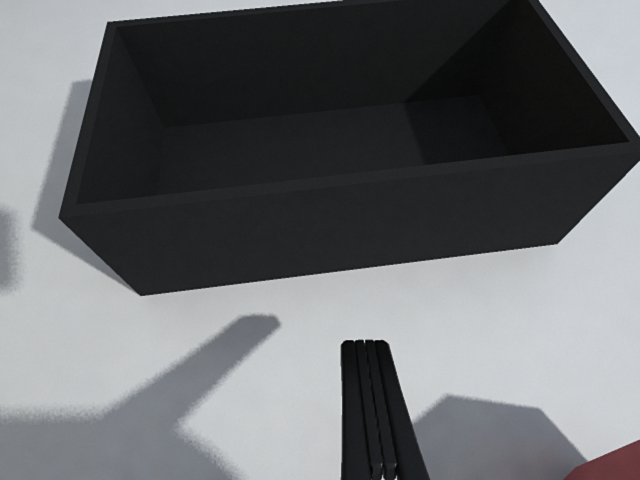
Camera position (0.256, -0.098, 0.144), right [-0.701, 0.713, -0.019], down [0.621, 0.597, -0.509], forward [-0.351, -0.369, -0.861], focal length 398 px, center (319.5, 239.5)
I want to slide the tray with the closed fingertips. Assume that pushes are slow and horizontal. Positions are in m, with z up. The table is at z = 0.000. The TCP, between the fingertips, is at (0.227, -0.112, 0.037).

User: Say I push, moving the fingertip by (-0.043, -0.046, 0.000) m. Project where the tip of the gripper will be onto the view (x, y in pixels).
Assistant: (344, 166)

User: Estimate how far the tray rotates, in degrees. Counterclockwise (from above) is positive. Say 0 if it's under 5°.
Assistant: 0

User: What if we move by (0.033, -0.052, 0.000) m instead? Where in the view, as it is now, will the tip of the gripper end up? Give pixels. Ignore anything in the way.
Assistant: (152, 300)

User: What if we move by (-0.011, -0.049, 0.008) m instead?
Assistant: (268, 200)

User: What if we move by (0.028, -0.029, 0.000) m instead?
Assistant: (217, 344)

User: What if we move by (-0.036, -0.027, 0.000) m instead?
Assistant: (374, 210)

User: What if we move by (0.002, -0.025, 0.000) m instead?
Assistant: (294, 289)
